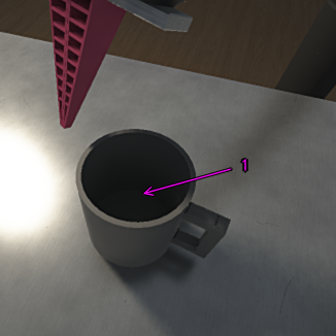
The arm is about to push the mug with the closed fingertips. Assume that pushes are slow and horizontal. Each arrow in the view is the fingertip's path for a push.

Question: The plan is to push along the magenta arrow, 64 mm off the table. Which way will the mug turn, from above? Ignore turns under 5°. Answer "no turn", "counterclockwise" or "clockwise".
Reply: no turn
